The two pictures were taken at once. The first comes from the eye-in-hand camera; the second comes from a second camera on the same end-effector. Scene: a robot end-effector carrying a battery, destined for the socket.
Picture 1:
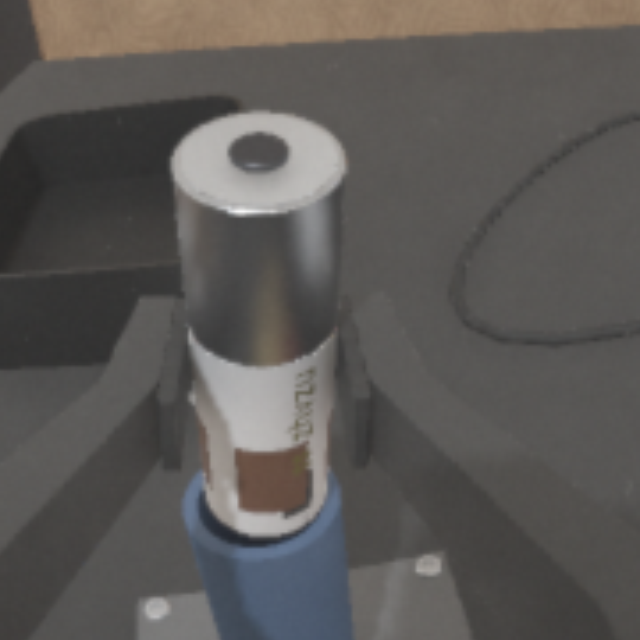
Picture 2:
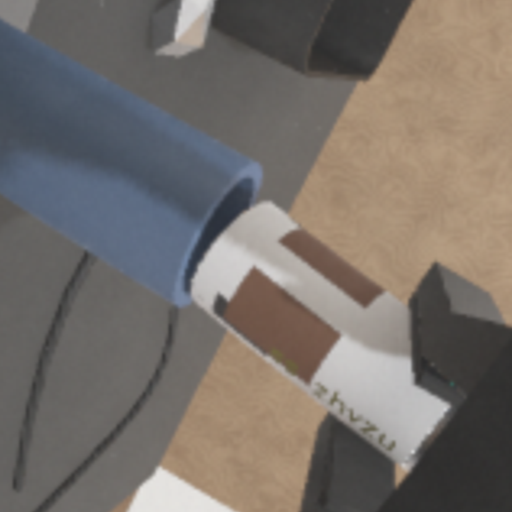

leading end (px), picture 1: (265, 486)
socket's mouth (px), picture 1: (260, 498)
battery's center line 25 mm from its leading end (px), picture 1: (264, 397)
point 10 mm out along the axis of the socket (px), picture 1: (253, 460)
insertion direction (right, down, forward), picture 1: [0.13, 0.91, 0.38]
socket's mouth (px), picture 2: (219, 235)
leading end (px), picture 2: (232, 251)
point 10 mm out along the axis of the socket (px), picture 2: (270, 264)
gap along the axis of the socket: 3.3 mm
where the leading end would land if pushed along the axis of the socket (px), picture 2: (216, 242)
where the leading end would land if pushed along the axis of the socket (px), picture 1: (268, 498)
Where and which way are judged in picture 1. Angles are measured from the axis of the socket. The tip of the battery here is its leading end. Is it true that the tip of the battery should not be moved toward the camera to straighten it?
No
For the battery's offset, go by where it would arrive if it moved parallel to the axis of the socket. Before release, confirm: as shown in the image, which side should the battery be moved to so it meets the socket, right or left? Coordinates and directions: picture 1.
Left
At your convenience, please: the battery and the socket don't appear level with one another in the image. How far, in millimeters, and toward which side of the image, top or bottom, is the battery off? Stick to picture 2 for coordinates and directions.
Toward the bottom, 1.2 mm
